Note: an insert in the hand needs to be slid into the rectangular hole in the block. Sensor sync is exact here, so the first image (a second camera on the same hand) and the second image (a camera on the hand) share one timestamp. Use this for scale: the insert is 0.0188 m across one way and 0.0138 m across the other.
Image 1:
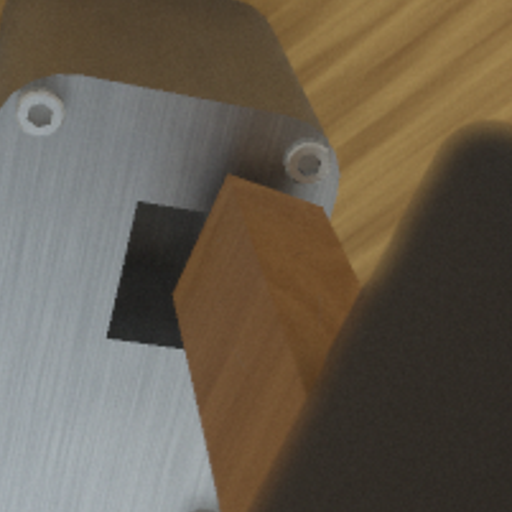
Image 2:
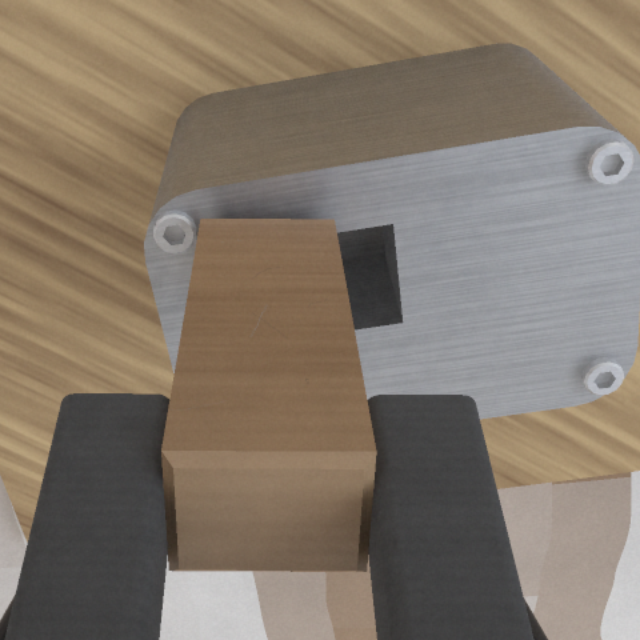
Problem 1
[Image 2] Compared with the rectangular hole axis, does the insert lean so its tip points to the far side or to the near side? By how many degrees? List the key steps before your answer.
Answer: If it were straight, the insert would be seen about 24° from end-on
It's seen about 23° from end-on
Its back end leans 24 - 23 = 1° to the near side, so its tip points to the far side
=> far side, 1°
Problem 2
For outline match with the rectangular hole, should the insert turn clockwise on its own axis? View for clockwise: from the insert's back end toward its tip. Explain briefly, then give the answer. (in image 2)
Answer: Across its tip, its midline runs from (210, 261) to (324, 261)
Matched to the rectangular hole, that would run from (211, 270) to (323, 252)
So it's rolled about 10° clockwise
=> no
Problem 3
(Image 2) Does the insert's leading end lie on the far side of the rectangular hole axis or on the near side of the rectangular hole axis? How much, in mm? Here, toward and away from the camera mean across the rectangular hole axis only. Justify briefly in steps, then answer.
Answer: Image 2: tip at (267, 261), rectangular hole at (327, 285)
Image 1: tip at (245, 247), rectangular hole at (180, 280)
Let g be the gap along the axis, d the offset away from image 2's camera, and s the offset to the right in image 2
s ≈ -8.6 mm
In image 2 it looks -4.7 mm out along the axis: 0.43 g + 0.9 d + 0.06 s = -4.7
In image 1 it looks -2.8 mm out along the axis: 0.48 g - 0.39 d + 0.79 s = -2.8
Solving: g = 3.3 mm, d = -6.2 mm
=> near side, 6.2 mm
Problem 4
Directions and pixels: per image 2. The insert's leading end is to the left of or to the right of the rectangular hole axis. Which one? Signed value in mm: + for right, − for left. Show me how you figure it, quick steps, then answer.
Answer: Tip at (267, 261), rectangular hole at (327, 285)
Gap along the axis ≈ 3.3 mm
Pushed straight in, it lands at (267, 252)
Its miss has a component of 57.7 px left
Scale that way ≈ 6.71 px/mm
Offset = 57.7 / 6.71 = 8.6 mm
=> -8.6
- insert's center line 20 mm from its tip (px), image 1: (271, 322)
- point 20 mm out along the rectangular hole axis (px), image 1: (194, 357)
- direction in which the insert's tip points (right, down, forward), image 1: [-0.18, -0.49, 0.85]
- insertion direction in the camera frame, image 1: [-0.16, -0.48, 0.86]
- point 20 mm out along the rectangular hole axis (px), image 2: (336, 351)
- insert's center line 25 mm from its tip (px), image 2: (267, 341)
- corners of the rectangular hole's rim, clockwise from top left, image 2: (248, 246), (393, 223), (403, 322), (266, 343)
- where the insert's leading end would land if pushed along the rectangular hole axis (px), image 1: (242, 236)
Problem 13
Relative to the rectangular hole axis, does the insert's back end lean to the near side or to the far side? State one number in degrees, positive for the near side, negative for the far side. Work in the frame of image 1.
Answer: -1
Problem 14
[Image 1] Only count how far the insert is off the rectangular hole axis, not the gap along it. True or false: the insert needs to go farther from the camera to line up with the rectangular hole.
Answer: True
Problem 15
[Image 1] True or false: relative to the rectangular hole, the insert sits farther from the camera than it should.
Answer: False
